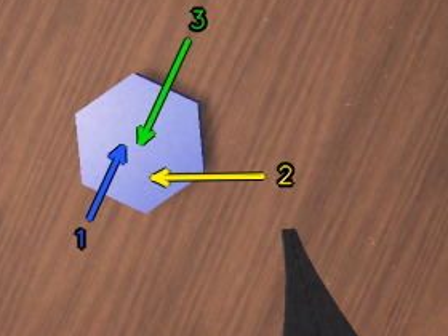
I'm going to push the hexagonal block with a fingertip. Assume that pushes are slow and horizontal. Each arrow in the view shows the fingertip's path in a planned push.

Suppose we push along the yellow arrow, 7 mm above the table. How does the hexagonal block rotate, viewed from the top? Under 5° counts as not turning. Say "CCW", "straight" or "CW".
CW
